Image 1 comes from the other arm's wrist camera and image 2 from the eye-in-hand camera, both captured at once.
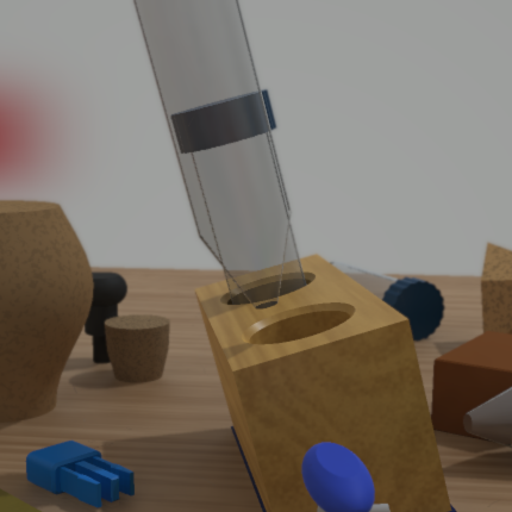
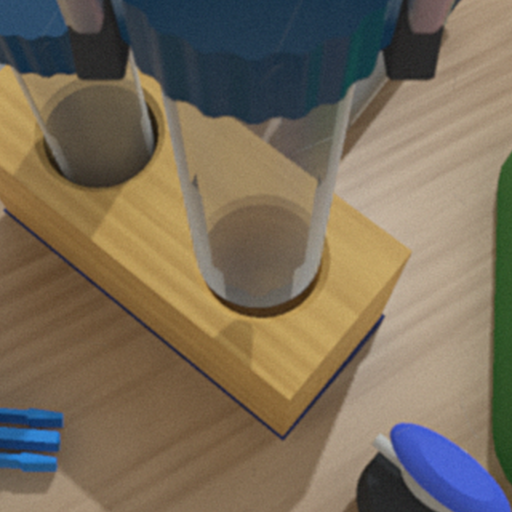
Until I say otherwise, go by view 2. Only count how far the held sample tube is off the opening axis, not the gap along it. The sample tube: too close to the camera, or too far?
Too close
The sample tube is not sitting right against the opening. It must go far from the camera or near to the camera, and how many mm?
Far from the camera, by 10 mm.
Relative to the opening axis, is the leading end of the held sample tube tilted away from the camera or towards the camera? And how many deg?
0 degrees
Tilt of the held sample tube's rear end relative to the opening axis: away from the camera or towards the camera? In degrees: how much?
0 degrees
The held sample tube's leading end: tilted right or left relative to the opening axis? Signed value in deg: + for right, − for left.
0
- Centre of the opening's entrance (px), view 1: (297, 322)
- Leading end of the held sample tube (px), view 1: (266, 305)
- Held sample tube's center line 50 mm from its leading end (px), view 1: (220, 130)
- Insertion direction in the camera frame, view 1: [0.25, 0.93, 0.26]
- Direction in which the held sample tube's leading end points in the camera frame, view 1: [0.25, 0.93, 0.25]
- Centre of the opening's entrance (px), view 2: (261, 257)
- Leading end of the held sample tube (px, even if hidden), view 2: (258, 283)
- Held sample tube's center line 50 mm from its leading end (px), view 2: (257, 193)
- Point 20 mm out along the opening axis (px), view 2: (262, 226)
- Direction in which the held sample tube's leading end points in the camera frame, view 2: [0.00, 0.30, 0.95]
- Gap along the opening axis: 0.9 cm
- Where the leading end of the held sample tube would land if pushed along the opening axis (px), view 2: (258, 295)
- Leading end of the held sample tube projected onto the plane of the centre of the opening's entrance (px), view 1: (274, 335)
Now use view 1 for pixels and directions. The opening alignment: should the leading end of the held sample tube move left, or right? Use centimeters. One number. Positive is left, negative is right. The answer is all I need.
-0.7
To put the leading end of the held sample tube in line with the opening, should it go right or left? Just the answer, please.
Right
